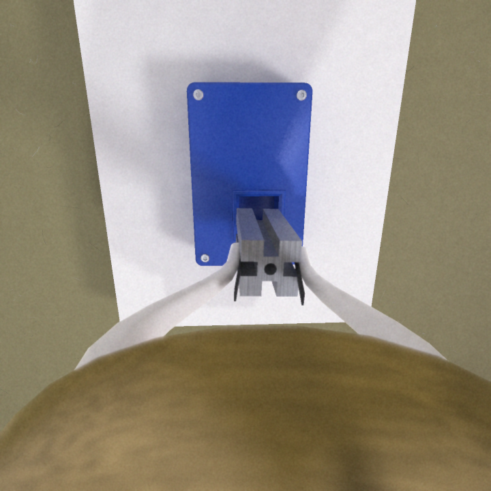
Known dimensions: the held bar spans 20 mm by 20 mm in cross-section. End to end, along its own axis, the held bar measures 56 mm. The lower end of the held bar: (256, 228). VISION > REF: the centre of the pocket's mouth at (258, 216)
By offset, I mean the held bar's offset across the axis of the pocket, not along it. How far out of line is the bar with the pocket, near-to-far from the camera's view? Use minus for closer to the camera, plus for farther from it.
+1.2 mm
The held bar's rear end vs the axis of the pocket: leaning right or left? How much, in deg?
Right, 1°
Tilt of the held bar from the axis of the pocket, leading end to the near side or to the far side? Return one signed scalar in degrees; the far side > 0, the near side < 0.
4
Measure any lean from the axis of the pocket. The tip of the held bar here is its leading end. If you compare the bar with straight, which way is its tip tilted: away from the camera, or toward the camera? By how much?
Away from the camera, 4 degrees
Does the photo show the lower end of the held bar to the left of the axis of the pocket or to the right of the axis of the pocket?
Left
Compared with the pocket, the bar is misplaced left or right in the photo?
Left
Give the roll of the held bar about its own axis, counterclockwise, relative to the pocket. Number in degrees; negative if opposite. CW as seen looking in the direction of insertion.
-2
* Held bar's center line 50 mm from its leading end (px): (268, 263)
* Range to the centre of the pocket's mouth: 18.8 cm
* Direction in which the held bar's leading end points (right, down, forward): [-0.05, -0.29, 0.96]
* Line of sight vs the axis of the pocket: 17°
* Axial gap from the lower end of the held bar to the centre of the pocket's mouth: 15.3 mm
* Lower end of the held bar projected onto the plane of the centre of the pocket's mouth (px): (254, 219)
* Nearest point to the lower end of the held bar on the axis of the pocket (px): (261, 225)
